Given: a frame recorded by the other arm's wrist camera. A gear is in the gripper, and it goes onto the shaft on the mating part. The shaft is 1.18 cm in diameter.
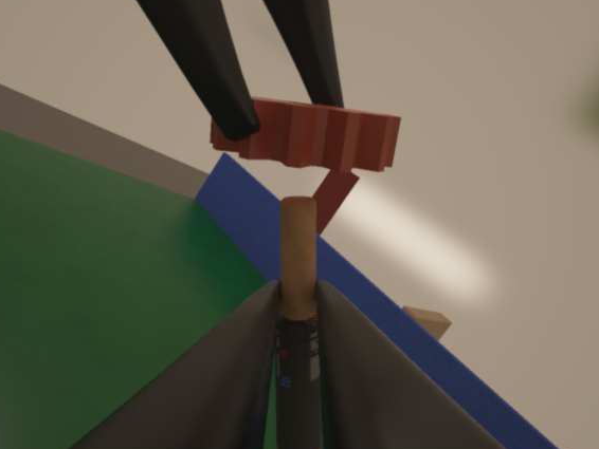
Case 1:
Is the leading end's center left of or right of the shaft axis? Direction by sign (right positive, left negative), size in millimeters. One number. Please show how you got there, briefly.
Leading end at [301, 153], shaft at [298, 198]
Gap along the axis ≈ 14.8 mm
Pushed straight on, it lands at [301, 200]
Its miss has a component of 3.5 px right
Scale that way ≈ 3.13 px/mm
Offset = 3.5 / 3.13 = 1.1 mm
Answer: 1.1
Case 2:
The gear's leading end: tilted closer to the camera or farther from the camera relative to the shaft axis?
Farther
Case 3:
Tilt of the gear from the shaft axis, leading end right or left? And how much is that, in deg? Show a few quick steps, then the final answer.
Leading end at [301, 153]
10 mm back along its center line: [305, 120]
If it were straight, that would be at [301, 119]
The difference has a component of 4.1 px right
At about 3.31 px/mm, that's 4.1 / 3.31 = 1.2 mm
Its rear end leans asin(1.2 / 10) = 7° that way, so its leading end points left
Answer: Left, 7°
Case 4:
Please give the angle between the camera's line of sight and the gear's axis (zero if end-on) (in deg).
82°
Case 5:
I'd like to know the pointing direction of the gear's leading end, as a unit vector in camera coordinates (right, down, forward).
[-0.12, 0.95, 0.28]
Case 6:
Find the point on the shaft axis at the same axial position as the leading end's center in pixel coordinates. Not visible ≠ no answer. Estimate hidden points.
[297, 152]
